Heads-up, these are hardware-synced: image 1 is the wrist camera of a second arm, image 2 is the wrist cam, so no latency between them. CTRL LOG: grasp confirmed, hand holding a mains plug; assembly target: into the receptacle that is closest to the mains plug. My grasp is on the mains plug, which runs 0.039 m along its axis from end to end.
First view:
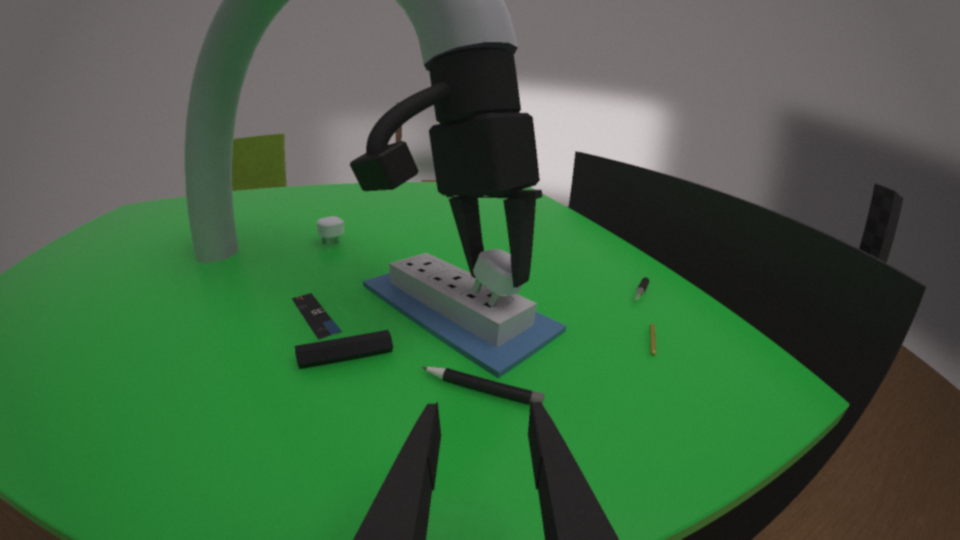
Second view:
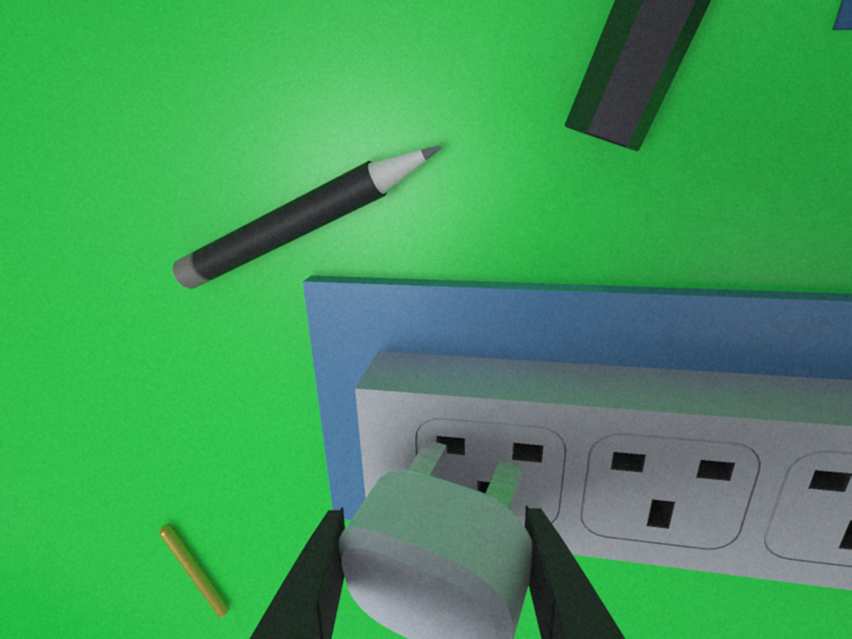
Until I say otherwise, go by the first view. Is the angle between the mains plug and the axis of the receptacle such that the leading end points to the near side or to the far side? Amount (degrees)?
far side, 4 degrees
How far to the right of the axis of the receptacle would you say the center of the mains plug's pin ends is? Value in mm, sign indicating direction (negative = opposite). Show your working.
Leading end at (490, 296), receptacle at (486, 297)
Gap along the axis ≈ 2.6 mm
Pushed straight in, it lands at (489, 298)
Its miss has a component of 3.3 px right
Scale that way ≈ 1.07 px/mm
Offset = 3.3 / 1.07 = 3.1 mm
=> 3.1
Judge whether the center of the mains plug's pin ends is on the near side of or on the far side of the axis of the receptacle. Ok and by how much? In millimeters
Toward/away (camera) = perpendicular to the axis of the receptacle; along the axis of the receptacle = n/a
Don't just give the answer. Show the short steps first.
The first view: leading end at (490, 296), receptacle at (486, 297)
The second view: leading end at (473, 480), receptacle at (487, 475)
Let g be the gap along the axis, d the offset away from the first view's camera, and s the offset to the right in the first view
s ≈ 3.0 mm
In the first view it looks 1.1 mm out along the axis: 0.89 g + 0.47 d = 1.1
In the second view it looks -3.9 mm across the axis (right is positive): 0.68 d - 0.73 s = -3.9
Solving: g = 2.6 mm, d = -2.5 mm
=> near side, 2.5 mm
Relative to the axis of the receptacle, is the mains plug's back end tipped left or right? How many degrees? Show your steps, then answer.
Leading end at (490, 296)
30 mm back along its center line: (501, 269)
If it were straight, that would be at (492, 266)
The difference has a component of 9.5 px right
At about 1.13 px/mm, that's 9.5 / 1.13 = 8.4 mm
Its back end leans asin(8.4 / 30) = 16° that way, so its leading end points left
=> right, 16 degrees
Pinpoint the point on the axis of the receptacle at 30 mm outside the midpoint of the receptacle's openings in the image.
(488, 267)
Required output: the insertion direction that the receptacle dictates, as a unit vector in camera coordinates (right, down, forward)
[-0.06, 0.92, 0.39]
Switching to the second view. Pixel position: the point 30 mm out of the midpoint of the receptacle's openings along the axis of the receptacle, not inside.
(480, 561)
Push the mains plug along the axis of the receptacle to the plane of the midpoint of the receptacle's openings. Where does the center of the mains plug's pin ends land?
(474, 474)
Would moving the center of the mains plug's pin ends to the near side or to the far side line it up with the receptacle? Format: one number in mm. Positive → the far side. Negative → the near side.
-0.3
